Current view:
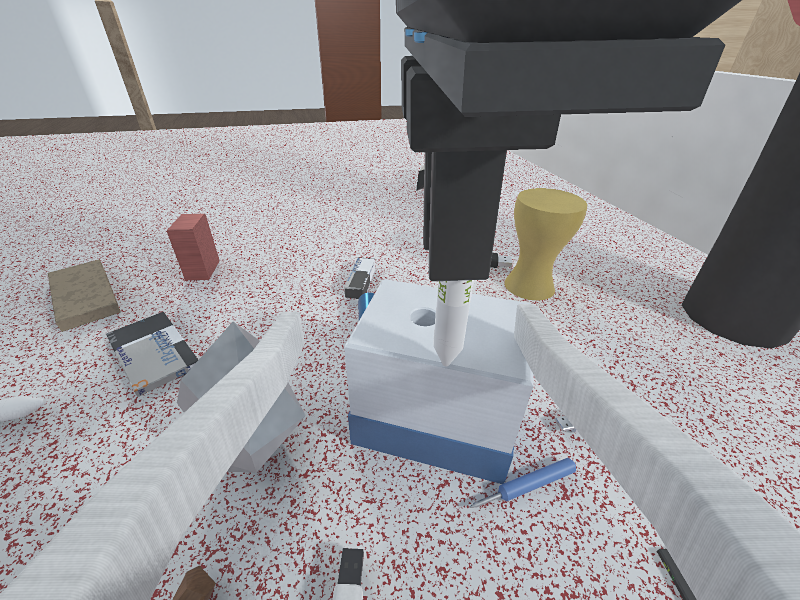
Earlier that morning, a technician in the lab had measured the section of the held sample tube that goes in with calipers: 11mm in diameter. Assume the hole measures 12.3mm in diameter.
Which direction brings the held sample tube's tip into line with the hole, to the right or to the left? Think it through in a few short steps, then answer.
Tip at x=445, y=363, hole at x=424, y=316
Gap along the axis ≈ 0.2 mm
Pushed straight in, it lands at x=445, y=364
Its miss has a component of 25.6 px to the right
Scale that way ≈ 2.45 px/mm
Offset = 25.6 / 2.45 = 10.4 mm
Final answer: Left

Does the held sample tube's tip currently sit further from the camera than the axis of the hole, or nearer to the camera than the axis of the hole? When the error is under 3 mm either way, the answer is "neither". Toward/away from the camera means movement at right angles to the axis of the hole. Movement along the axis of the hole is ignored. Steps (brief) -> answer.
Tip at x=445, y=363, hole at x=424, y=316
Gap along the axis ≈ 0.2 mm
Pushed straight in, it lands at x=445, y=364
Its miss has a component of 45.0 px nearer to the camera
Scale that way ≈ 1.63 px/mm
Offset = 45.0 / 1.63 = 27.6 mm
Final answer: Nearer
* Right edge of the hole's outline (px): x=438, y=317
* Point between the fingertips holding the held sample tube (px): x=453, y=261
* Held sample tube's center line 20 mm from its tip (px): x=450, y=323
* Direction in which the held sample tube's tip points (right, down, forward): [-0.02, 0.81, 0.59]
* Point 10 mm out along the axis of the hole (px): x=425, y=298
